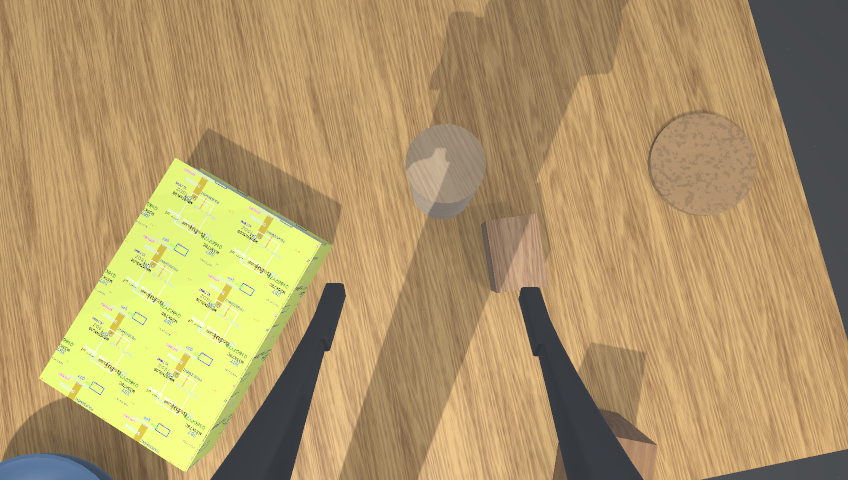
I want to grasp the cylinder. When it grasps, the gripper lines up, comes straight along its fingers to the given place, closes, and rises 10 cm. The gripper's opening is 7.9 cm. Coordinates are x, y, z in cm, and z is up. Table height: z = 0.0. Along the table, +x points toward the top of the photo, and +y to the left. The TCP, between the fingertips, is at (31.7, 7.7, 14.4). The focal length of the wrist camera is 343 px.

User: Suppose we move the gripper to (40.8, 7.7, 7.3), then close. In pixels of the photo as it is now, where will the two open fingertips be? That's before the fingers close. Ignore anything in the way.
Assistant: (374, 145) and (491, 146)

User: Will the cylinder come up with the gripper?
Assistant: Yes.
